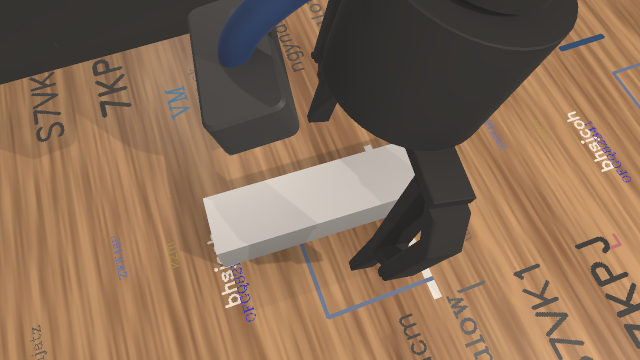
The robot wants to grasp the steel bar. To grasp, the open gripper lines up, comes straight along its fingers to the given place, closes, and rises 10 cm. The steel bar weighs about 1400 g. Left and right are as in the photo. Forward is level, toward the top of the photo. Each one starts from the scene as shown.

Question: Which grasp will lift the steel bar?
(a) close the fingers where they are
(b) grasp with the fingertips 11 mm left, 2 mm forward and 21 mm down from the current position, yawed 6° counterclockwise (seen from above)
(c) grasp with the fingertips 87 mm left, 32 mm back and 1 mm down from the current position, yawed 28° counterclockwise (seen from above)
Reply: (b)

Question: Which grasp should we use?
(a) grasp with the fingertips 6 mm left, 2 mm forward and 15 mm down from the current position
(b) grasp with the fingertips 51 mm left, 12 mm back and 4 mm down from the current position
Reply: (a)

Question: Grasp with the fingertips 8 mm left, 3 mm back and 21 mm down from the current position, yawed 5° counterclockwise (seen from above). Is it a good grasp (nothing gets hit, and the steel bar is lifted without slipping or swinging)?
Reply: Yes

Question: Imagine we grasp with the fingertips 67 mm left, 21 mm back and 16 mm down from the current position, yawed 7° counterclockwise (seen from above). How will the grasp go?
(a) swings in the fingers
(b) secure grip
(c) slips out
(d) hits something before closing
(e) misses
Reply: a

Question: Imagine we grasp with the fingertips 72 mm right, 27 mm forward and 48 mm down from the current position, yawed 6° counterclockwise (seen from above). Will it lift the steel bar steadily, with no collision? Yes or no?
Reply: No

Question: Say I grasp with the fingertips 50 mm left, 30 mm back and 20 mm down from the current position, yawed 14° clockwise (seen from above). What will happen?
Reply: It swings in the fingers, since they grip too far from its center of mass.

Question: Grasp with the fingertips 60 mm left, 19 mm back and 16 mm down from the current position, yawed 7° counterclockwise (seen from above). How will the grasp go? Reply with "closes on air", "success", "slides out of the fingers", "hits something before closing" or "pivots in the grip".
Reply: pivots in the grip
